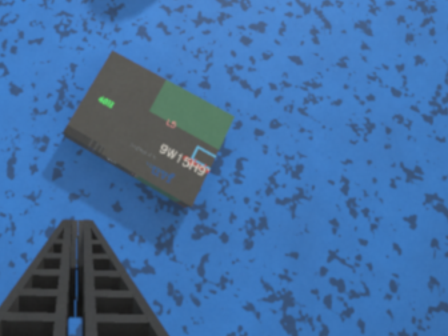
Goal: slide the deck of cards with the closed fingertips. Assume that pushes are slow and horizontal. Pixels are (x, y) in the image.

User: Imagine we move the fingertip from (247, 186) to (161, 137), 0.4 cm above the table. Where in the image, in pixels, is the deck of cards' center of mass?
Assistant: (147, 126)

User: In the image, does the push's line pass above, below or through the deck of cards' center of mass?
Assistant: Through it

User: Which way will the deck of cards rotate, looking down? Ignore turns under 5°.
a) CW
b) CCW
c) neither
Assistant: c
